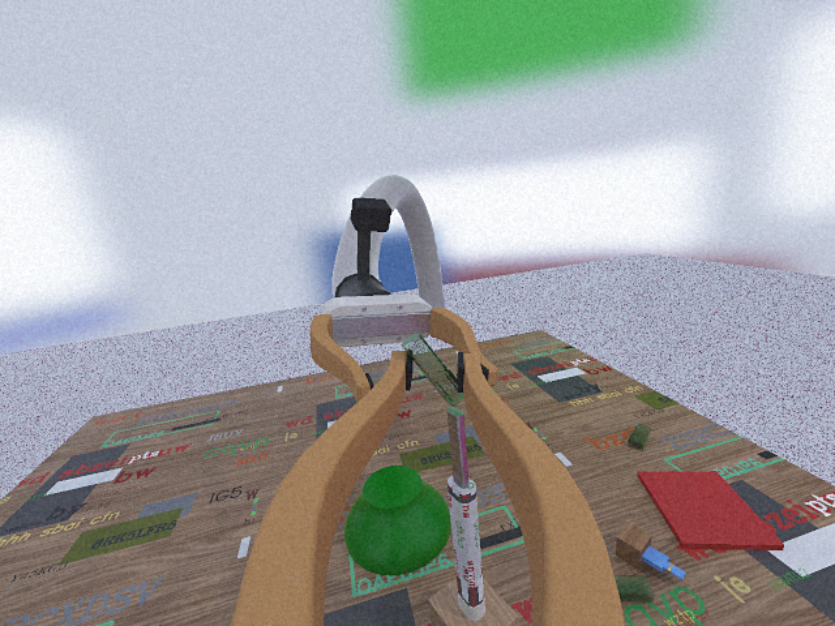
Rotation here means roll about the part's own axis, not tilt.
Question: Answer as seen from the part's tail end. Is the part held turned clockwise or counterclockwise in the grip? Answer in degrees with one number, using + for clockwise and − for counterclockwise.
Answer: -24
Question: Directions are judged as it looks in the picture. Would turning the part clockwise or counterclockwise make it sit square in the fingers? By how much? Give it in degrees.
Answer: 24° clockwise
